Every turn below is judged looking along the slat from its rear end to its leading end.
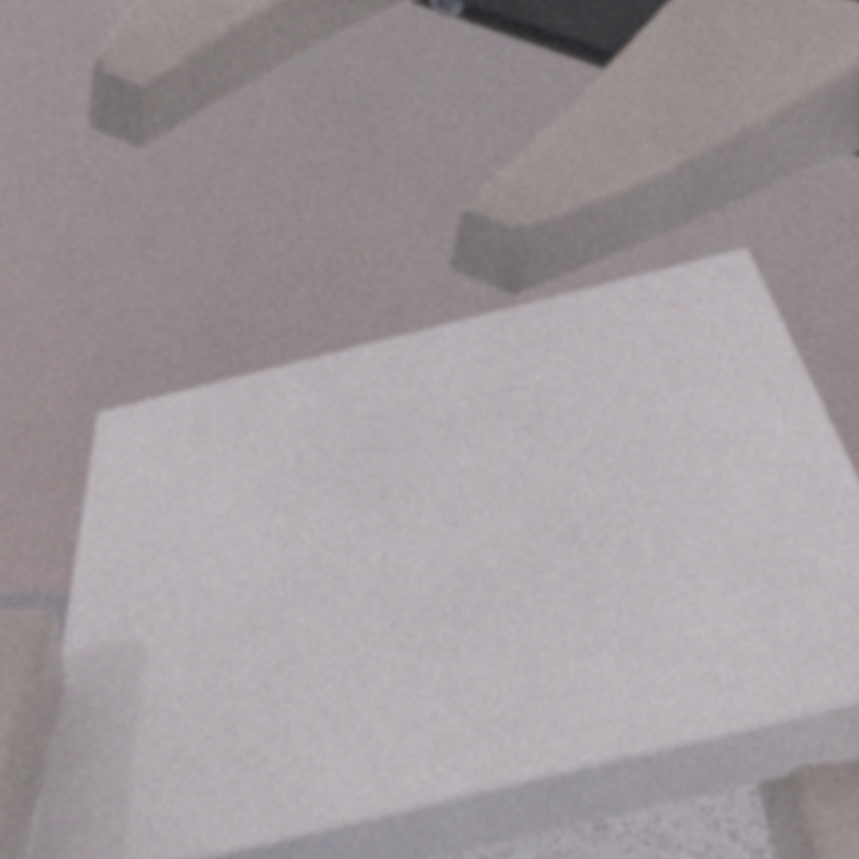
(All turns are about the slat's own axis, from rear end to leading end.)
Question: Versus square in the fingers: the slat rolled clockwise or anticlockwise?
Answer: Anticlockwise
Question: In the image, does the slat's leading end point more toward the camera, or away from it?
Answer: Away
